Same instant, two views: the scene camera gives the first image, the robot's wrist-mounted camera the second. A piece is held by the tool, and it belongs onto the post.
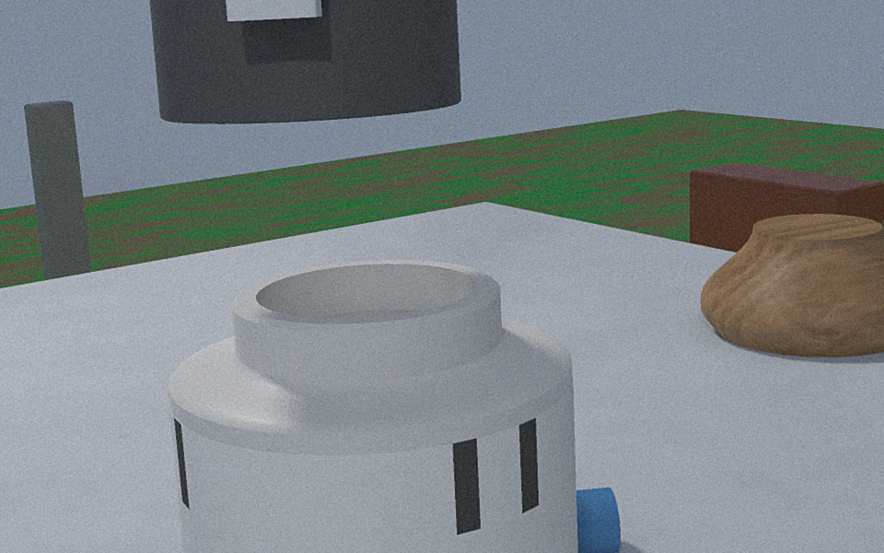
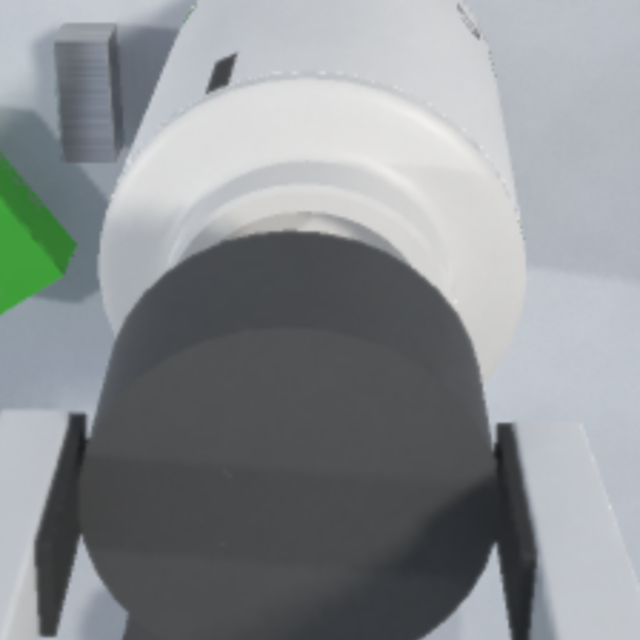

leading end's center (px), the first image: (312, 109)
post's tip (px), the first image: (366, 289)
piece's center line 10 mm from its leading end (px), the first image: (308, 47)
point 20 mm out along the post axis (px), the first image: (358, 171)
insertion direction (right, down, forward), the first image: [0.05, 0.97, 0.23]
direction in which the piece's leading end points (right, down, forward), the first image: [0.05, 0.98, 0.20]
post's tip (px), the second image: (306, 321)
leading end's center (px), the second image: (294, 396)
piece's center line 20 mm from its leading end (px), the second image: (289, 492)
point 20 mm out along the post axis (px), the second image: (298, 396)
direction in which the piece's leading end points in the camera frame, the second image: [0.00, -0.37, 0.93]
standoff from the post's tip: 30.6 mm
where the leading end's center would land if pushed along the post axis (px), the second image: (307, 281)
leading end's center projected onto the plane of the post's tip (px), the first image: (325, 291)
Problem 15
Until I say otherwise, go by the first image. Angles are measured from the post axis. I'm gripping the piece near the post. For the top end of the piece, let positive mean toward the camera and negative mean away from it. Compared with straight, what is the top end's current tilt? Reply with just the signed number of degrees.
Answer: -2
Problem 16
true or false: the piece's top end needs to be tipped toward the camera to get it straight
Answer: true
